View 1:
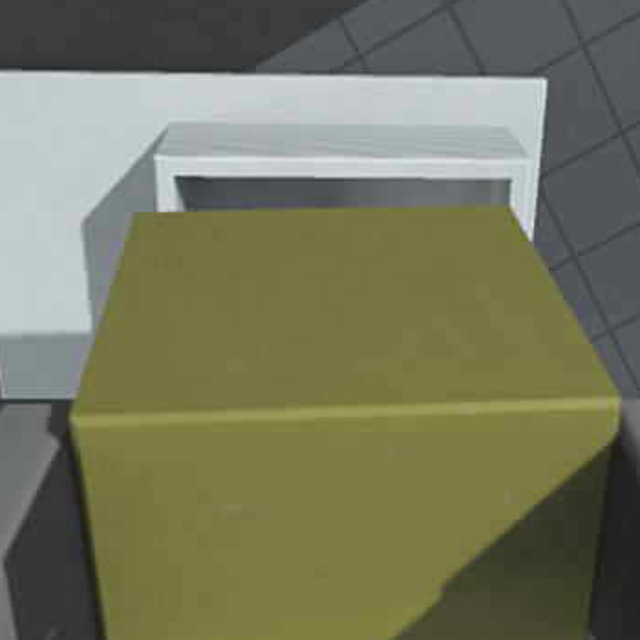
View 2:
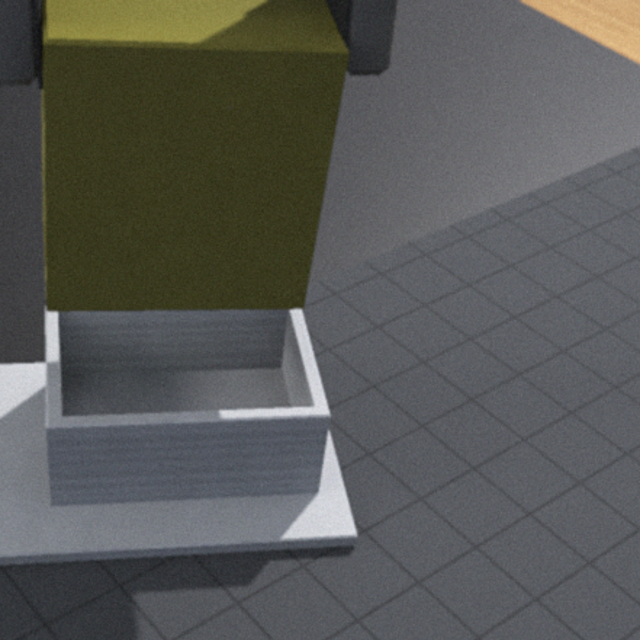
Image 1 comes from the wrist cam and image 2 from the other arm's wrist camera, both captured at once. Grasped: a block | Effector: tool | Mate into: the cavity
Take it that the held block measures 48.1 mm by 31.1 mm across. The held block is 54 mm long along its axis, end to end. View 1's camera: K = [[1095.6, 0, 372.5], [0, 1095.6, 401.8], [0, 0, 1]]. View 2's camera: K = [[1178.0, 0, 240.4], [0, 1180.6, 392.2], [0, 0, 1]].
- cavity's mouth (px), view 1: (343, 282)
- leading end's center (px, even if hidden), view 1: (325, 316)
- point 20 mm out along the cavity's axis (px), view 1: (346, 334)
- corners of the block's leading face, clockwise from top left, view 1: (141, 215), (502, 207), (489, 406), (161, 417)
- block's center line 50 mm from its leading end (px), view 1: (349, 532)
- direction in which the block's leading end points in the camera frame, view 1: [-0.08, -0.48, 0.87]
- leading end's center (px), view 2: (169, 262)
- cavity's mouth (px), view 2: (181, 357)
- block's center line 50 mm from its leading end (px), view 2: (187, 21)
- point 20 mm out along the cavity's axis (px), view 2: (184, 278)
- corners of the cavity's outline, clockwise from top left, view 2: (57, 311), (288, 305), (314, 406), (60, 416)
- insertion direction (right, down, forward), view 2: [-0.06, 0.75, 0.66]
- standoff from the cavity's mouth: 21.6 mm
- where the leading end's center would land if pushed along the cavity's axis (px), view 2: (166, 347)
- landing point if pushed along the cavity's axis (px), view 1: (324, 262)

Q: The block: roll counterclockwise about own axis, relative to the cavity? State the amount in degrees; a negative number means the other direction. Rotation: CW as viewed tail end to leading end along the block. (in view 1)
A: +1.0

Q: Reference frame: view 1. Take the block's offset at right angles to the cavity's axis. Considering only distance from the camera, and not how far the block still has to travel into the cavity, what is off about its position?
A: It is too close to the camera

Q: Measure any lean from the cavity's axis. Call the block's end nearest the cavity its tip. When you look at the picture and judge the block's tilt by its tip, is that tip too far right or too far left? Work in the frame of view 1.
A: The tip is too far left.

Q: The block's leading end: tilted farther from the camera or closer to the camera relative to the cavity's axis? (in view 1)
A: closer

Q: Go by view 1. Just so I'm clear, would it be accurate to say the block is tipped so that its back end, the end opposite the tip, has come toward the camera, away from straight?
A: No

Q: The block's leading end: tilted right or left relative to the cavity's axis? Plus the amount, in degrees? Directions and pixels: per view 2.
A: left, 2.2°

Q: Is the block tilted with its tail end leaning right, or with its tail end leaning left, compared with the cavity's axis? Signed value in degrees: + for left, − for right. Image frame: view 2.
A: -2.2
